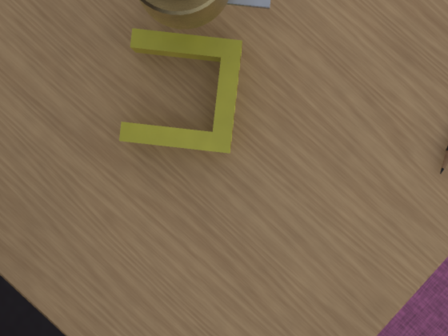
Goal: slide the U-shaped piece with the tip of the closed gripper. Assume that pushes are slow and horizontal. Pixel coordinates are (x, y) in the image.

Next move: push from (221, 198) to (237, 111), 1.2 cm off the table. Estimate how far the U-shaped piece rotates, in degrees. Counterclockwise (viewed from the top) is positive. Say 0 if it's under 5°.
19

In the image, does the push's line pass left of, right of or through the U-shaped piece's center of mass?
Right of it

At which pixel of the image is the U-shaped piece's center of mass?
(193, 93)

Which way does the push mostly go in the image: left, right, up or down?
up
